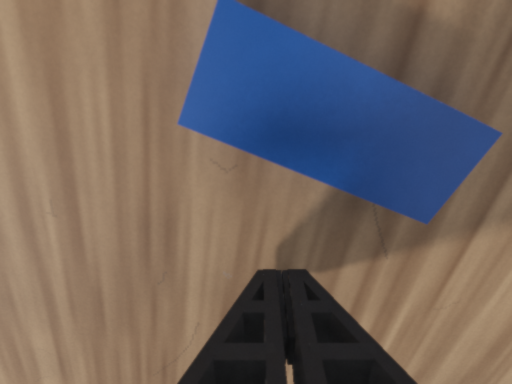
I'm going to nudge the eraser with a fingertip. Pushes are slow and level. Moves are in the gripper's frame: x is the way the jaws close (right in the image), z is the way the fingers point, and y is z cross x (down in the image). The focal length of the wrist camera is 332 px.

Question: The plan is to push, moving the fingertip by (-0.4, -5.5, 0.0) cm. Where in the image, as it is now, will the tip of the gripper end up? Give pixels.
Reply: (270, 47)

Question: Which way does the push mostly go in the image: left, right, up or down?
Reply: up

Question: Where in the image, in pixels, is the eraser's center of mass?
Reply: (334, 118)

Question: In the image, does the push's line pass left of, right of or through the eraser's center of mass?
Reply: Left of it

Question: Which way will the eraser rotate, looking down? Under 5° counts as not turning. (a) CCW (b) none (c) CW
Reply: c
